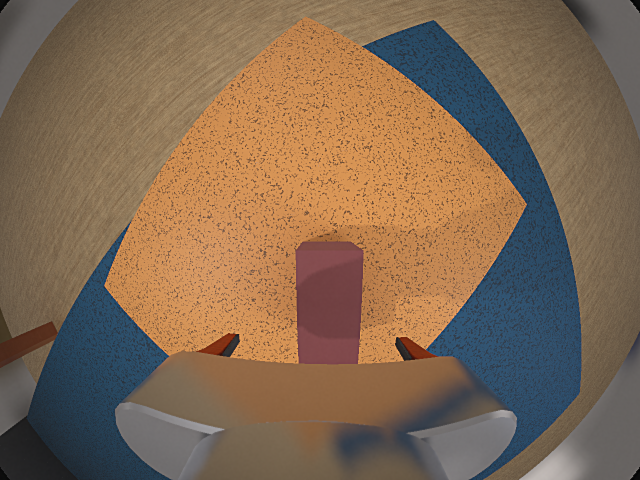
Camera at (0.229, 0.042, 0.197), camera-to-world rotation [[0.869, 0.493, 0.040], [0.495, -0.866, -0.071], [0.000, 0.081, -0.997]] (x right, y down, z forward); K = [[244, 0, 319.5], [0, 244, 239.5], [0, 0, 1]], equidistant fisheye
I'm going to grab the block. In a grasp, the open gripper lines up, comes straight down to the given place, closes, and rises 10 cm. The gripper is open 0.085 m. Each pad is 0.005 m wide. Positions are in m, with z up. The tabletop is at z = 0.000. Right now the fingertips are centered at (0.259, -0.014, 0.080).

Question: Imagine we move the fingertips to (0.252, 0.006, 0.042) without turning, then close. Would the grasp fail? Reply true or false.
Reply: false

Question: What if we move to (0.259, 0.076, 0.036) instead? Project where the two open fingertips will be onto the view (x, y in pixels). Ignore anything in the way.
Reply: (321, 196) and (439, 202)

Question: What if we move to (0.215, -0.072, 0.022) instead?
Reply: (192, 328) and (287, 338)

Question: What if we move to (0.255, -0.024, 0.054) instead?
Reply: (240, 326) and (370, 331)

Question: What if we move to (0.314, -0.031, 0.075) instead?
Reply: (312, 393) and (440, 383)
